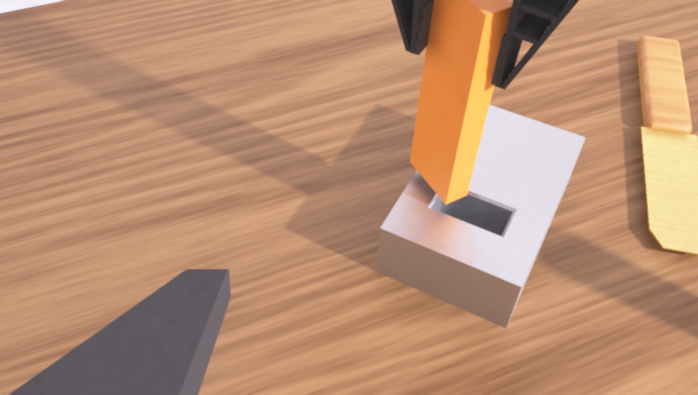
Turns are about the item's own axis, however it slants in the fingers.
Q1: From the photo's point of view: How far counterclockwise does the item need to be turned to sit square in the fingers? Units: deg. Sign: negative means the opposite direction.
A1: +29

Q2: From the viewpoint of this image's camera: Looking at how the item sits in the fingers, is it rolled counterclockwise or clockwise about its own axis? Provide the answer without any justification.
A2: Clockwise

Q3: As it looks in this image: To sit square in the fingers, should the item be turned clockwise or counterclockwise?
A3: Counterclockwise
